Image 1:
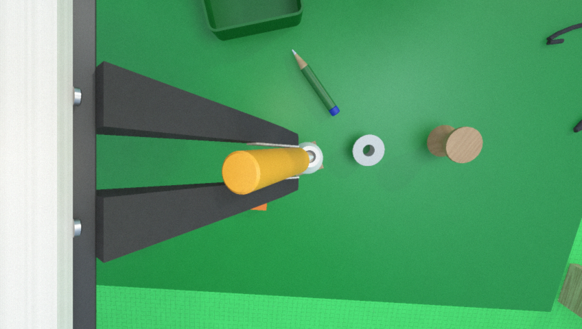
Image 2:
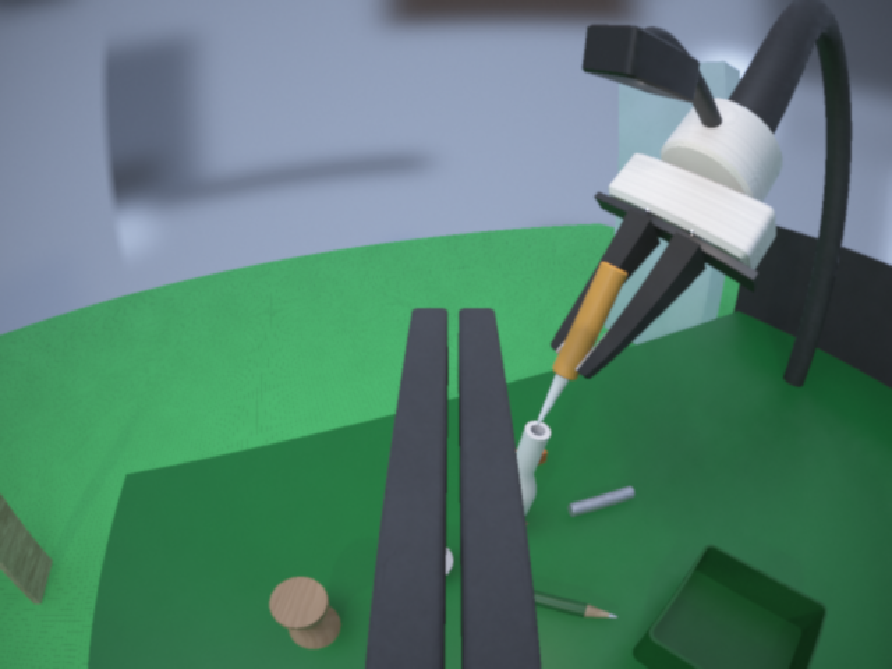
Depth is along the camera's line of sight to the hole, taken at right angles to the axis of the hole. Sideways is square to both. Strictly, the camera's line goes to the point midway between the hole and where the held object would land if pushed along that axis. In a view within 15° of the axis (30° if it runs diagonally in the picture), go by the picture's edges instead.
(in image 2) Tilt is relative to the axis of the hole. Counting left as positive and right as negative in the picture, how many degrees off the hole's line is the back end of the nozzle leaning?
-7.2°
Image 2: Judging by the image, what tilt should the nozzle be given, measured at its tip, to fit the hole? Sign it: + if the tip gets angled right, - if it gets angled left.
7.2°
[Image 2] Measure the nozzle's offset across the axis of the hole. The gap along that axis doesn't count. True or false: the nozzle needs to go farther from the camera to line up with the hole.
True
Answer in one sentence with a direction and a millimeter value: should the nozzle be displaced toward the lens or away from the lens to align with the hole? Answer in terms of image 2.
It should be displaced 1.4 mm away from the lens.
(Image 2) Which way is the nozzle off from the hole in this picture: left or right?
left
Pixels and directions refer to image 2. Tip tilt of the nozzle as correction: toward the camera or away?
As correction, the tip should be tilted 16.5° away from the camera.
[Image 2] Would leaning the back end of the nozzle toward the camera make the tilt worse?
No
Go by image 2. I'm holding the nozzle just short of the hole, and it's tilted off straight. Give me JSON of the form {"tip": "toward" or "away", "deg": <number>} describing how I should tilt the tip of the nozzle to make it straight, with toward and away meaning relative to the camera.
{"tip": "away", "deg": 16.5}
